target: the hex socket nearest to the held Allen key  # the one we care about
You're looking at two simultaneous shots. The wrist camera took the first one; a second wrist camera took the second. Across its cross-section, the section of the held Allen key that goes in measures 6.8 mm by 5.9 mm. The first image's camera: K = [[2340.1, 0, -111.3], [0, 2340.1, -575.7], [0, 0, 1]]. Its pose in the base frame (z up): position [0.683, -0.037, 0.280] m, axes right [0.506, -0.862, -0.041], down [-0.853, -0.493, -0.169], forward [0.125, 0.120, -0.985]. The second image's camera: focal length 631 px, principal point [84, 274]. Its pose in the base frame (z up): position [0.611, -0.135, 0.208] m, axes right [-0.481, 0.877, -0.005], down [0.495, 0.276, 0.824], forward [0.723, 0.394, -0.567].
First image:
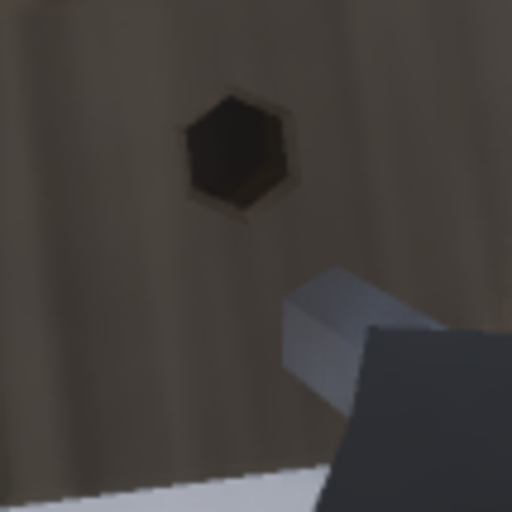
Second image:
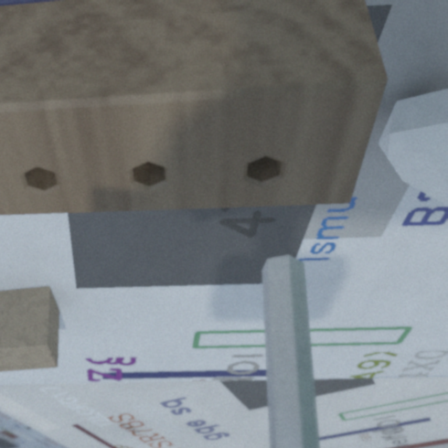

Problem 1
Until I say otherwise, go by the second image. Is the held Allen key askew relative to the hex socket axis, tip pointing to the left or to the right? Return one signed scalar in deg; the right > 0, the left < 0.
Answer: 3
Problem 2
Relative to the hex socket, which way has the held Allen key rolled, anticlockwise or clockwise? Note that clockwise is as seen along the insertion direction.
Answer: Clockwise
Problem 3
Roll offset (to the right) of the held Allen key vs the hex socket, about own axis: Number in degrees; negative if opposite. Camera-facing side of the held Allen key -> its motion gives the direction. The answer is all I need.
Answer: 9
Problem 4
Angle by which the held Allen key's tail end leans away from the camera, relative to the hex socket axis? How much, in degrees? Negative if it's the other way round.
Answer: 1
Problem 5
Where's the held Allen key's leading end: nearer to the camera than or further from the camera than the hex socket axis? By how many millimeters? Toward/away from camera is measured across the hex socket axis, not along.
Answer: 5.7 mm nearer
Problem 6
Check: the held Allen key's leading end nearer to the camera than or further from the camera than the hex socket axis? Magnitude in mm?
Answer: 5.7 mm nearer
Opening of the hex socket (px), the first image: [238, 154]
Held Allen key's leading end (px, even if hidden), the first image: [334, 331]
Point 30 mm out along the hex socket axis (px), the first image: [341, 229]
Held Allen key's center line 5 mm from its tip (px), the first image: [359, 348]
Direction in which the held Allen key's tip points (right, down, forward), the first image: [-0.07, 0.21, 0.98]
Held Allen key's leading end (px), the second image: [282, 264]
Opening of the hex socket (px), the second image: [264, 171]
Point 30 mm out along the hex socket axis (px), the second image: [278, 304]
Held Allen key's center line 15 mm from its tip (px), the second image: [287, 347]
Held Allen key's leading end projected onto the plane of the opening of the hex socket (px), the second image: [268, 150]
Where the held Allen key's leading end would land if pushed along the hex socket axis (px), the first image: [246, 248]
